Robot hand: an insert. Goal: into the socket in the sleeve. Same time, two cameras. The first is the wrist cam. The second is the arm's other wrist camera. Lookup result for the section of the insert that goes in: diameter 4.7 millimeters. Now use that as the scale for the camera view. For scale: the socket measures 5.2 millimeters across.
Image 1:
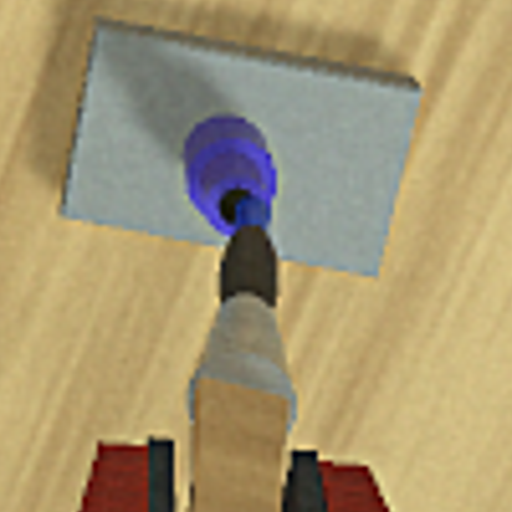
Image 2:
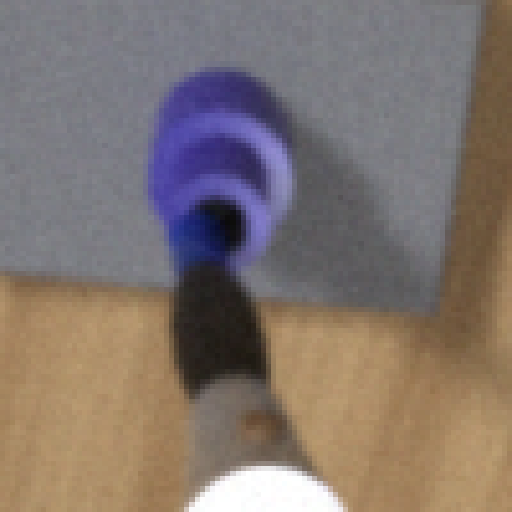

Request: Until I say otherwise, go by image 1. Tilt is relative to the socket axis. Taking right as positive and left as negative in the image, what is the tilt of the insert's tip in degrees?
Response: 6.5°
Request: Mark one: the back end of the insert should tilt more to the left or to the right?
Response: right
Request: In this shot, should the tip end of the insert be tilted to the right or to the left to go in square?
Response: It should be tilted to the left.
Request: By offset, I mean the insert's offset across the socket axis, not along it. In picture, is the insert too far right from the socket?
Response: Yes
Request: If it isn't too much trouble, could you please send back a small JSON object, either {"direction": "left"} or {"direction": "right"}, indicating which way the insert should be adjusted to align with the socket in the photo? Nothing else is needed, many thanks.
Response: {"direction": "left"}
